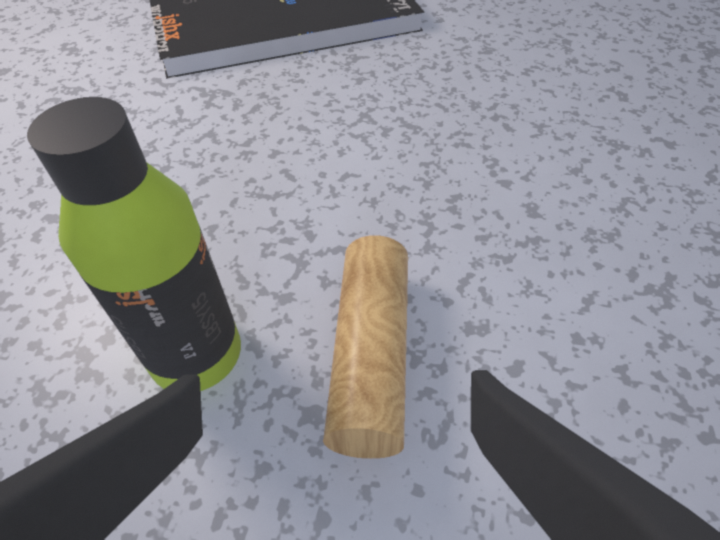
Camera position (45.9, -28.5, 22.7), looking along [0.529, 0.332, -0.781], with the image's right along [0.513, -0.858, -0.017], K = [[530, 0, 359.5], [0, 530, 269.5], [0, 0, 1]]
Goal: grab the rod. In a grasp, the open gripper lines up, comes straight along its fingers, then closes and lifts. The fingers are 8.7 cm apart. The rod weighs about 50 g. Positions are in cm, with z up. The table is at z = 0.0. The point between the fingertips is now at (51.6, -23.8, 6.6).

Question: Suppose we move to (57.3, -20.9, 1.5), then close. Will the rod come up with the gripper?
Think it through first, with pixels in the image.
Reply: Open fingertips: (263, 325) and (447, 322)
Their height above the table: 1.5 cm
Way in: clear.
The fingers overlap it by 3.5 cm from their tips.
Width at the pads: 3.3 cm
Once gripped, the pads press on it head-on.
Weight: about 50 g
Center of mass: (370, 338)
The pads can hold that.
Answer: Yes

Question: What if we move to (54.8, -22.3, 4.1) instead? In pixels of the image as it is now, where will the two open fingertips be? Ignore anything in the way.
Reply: (241, 352) and (458, 348)

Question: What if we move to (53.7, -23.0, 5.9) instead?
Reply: (227, 358) and (468, 354)
